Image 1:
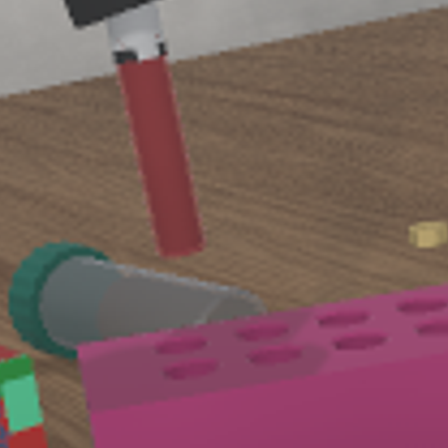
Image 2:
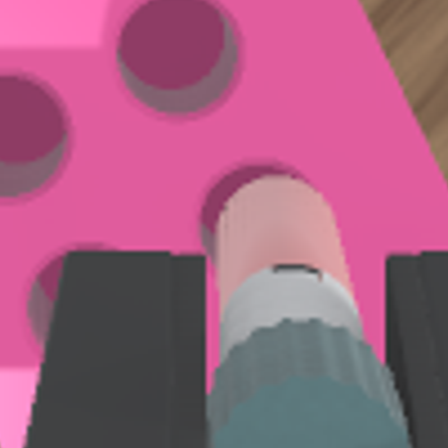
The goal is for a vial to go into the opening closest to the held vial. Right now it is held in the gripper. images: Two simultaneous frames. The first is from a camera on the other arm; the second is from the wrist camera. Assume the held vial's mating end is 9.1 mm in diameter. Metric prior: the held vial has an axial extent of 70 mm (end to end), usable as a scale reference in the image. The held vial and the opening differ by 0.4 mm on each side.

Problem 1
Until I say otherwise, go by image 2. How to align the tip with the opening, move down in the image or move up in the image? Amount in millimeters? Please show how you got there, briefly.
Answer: Tip at [276, 234], opening at [259, 226]
Gap along the axis ≈ 21.9 mm
Pushed straight in, it lands at [262, 204]
Its miss has a component of 22.3 px up in the image
Scale that way ≈ 12.31 px/mm
Offset = 22.3 / 12.31 = 1.8 mm
Final answer: 1.8 mm down
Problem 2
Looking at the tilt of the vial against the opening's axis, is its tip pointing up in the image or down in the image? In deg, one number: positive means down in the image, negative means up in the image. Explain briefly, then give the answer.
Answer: Tip at [276, 234]
50 mm back along its center line: [298, 392]
If it were straight, that would be at [319, 328]
The difference has a component of 64.0 px down in the image
At about 17.06 px/mm, that's 64.0 / 17.06 = 3.8 mm
Its rear end leans asin(3.8 / 50) = 4° that way, so its tip points up in the image
Final answer: -4
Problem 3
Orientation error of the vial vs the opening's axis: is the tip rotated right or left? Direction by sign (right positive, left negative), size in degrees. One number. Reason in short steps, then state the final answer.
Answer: Tip at [276, 234]
50 mm back along its center line: [298, 392]
If it were straight, that would be at [319, 328]
The difference has a component of 20.9 px left
At about 16.87 px/mm, that's 20.9 / 16.87 = 1.2 mm
Its rear end leans asin(1.2 / 50) = 1° that way, so its tip points right
Final answer: 1
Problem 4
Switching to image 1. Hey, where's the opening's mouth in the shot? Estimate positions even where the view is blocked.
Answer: [190, 368]
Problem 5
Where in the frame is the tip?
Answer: [182, 251]
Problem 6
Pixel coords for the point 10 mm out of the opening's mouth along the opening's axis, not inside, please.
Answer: [182, 315]
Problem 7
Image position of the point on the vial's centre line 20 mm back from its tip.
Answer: [158, 140]
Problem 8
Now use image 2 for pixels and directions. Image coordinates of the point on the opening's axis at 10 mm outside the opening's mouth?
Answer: [265, 240]
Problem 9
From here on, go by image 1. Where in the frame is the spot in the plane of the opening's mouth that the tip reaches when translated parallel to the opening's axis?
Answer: [199, 368]
